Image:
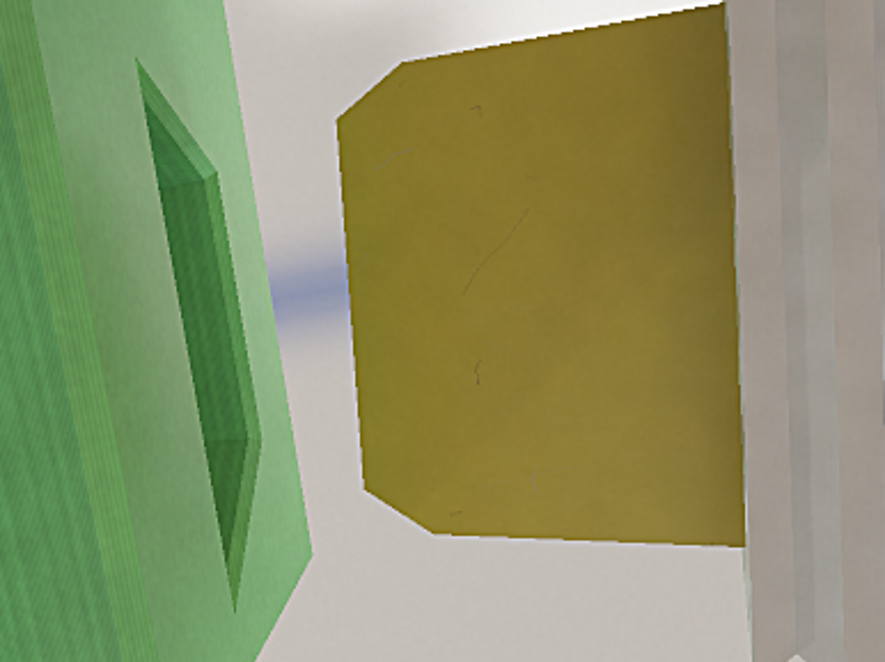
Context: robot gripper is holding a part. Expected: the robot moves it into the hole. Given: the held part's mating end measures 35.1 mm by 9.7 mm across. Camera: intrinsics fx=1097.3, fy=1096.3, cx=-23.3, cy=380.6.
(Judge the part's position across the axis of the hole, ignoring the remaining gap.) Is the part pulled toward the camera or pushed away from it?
pushed
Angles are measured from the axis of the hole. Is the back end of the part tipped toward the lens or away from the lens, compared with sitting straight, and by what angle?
Toward the lens, 3°
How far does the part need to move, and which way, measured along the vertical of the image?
0.6 mm toward the bottom
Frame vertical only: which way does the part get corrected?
Toward the bottom
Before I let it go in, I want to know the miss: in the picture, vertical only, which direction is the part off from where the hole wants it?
Up
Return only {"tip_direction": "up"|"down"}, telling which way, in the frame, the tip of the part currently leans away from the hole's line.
{"tip_direction": "up"}
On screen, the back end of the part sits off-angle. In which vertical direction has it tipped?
Down
